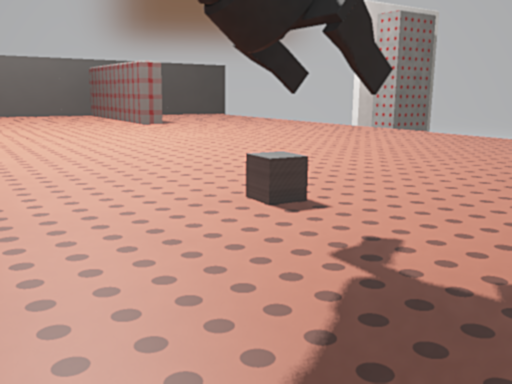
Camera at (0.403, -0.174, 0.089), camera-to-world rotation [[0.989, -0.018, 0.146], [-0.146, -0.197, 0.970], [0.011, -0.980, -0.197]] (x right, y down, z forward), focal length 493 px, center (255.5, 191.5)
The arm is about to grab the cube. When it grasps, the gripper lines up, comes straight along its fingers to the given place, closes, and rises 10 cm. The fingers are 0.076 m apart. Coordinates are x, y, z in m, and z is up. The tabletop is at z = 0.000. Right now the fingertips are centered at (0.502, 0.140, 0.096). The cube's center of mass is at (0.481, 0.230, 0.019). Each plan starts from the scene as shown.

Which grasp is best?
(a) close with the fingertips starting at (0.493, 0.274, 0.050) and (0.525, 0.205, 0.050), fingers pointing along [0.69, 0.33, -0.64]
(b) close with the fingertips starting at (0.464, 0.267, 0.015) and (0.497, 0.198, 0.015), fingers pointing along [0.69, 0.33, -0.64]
(b)

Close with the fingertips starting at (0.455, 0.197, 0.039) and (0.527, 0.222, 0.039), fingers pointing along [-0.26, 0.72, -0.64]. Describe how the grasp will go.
The fingers miss it, and close on air.
